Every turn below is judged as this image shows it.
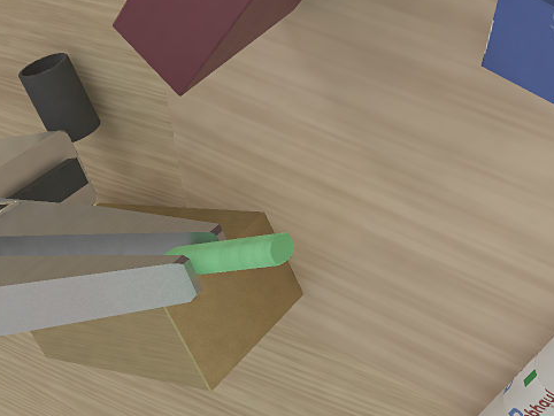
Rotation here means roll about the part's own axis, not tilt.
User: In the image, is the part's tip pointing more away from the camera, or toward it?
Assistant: Toward
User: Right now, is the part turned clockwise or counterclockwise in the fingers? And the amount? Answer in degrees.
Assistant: 10.6 degrees clockwise
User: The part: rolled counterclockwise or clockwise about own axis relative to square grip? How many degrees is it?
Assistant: 10.6 degrees clockwise
